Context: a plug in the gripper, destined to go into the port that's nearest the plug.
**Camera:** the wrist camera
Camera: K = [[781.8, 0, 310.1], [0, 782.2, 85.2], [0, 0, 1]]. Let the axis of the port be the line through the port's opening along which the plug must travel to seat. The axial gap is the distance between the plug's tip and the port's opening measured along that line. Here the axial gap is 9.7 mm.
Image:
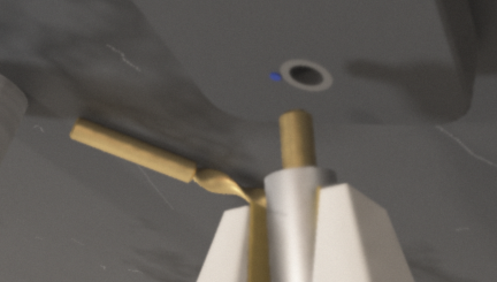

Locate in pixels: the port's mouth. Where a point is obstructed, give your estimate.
(306, 75)
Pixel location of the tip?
(295, 113)
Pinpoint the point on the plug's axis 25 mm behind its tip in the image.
(307, 265)
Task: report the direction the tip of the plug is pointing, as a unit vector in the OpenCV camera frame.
[-0.08, -0.92, 0.37]
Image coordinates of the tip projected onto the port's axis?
(292, 122)
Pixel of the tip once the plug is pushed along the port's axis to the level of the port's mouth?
(309, 65)
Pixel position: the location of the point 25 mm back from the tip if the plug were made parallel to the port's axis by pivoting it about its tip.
(255, 254)
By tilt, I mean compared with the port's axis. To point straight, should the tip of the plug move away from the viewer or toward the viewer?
away
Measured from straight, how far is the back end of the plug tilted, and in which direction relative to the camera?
8°, away from the camera
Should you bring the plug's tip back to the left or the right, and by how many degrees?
The right, 19°
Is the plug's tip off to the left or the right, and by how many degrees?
The left, 19°
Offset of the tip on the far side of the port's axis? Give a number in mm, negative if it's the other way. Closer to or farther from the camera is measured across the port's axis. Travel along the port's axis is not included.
-3.4
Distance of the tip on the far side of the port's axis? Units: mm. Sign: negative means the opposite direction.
-3.4
